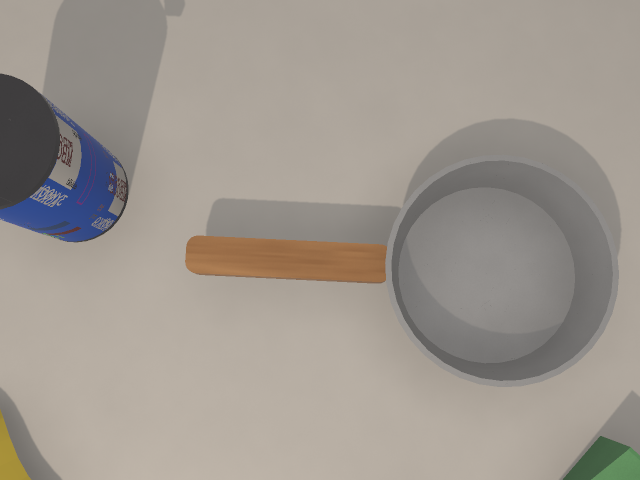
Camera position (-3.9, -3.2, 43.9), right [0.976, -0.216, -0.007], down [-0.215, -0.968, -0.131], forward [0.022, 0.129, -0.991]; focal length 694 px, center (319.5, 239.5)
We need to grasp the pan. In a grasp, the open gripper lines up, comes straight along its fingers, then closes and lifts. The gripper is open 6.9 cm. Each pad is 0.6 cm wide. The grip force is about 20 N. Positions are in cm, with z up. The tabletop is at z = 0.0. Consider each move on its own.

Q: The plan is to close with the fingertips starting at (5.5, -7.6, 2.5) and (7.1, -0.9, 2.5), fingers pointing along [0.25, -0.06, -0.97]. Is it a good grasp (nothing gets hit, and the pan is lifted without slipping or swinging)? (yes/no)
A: no

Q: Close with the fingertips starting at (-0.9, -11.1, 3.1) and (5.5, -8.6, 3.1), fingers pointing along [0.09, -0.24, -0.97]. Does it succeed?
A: No
